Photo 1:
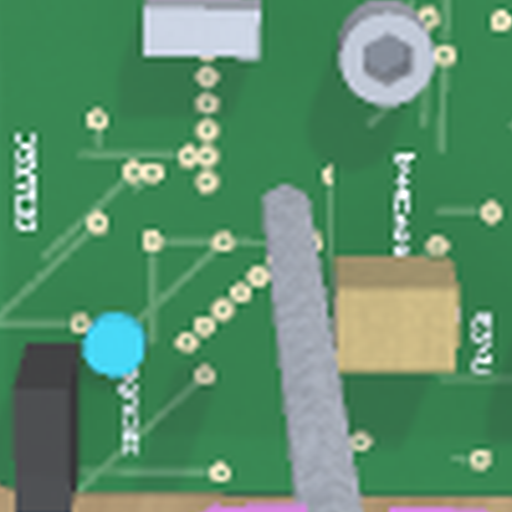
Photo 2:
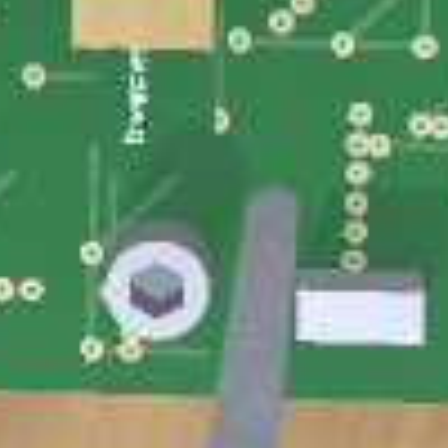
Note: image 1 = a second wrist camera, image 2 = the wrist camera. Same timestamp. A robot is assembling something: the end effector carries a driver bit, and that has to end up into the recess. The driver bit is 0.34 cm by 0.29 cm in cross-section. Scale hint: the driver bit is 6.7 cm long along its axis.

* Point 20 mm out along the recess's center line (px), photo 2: [143, 401]

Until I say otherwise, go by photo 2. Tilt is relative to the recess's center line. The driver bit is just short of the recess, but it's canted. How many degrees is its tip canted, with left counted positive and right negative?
-2°

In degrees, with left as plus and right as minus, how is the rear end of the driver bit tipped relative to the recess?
+2°

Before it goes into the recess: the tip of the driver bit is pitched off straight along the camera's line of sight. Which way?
Away from the lens

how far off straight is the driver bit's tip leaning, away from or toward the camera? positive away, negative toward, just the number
+2°
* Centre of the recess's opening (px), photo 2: [157, 290]
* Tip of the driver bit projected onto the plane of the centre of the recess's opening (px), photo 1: [284, 168]

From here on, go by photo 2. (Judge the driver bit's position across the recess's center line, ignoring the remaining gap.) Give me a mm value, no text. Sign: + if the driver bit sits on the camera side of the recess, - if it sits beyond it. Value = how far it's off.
8.2

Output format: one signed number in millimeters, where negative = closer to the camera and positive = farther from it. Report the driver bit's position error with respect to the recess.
-8.2
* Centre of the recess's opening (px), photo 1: [387, 59]
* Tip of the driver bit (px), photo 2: [273, 211]
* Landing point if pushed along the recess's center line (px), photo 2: [272, 171]
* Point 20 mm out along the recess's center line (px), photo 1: [405, 136]
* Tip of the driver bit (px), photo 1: [285, 206]
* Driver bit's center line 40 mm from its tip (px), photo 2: [245, 433]
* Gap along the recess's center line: 8.9 mm
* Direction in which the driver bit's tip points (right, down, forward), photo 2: [0.05, -0.19, 0.98]
